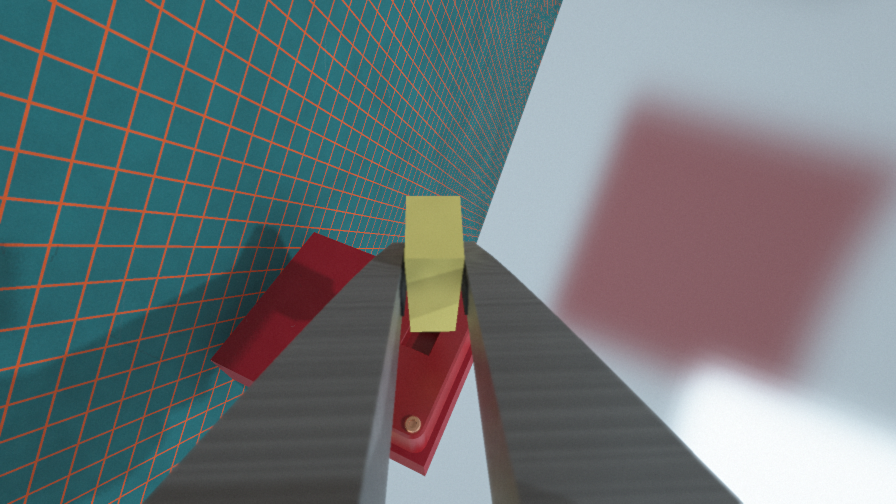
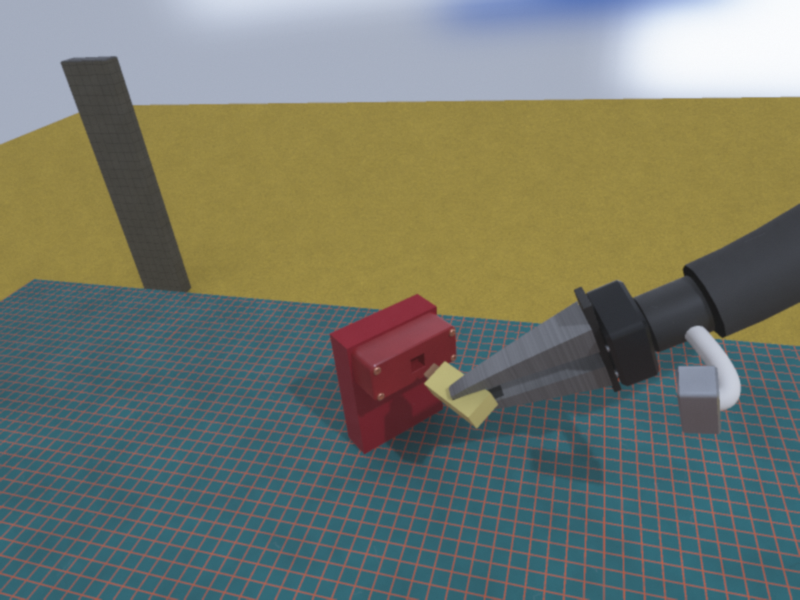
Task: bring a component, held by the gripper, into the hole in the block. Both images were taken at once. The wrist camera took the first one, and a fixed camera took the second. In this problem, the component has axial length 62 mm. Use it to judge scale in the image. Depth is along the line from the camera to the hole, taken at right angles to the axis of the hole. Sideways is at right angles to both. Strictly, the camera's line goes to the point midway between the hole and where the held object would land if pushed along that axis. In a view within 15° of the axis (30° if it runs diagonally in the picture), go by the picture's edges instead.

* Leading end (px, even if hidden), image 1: (432, 313)
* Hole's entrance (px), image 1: (421, 336)
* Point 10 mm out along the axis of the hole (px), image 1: (420, 327)
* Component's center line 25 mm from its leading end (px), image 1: (432, 284)
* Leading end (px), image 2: (431, 372)
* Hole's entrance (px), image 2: (418, 363)
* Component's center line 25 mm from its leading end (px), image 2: (451, 387)
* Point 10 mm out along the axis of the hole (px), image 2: (425, 368)
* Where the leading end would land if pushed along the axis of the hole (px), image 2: (415, 359)
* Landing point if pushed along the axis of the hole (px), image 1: (432, 335)
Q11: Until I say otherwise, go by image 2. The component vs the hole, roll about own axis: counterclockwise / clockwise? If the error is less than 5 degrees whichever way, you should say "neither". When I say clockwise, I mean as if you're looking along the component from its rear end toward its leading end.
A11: Counterclockwise
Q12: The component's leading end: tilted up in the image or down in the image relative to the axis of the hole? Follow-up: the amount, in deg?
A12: 1 degree down
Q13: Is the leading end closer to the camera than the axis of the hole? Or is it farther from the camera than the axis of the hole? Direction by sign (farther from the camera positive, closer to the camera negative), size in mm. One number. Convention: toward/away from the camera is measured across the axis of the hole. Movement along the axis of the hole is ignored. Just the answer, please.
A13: -5.4
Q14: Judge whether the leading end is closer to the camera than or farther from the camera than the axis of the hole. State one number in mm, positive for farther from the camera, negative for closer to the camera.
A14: -5.4
